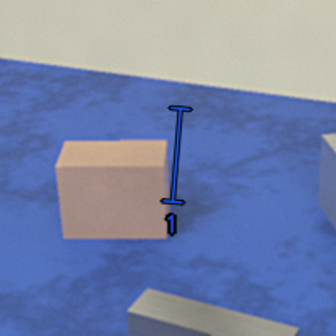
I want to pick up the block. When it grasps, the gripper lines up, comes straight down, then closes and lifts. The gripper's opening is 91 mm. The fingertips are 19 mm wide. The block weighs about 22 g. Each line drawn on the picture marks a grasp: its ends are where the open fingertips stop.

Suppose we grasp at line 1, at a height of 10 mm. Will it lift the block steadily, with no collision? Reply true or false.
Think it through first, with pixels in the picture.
Open fingertips: (172, 201) and (180, 108)
Way in: a finger hits the block at (145, 154).
Answer: false
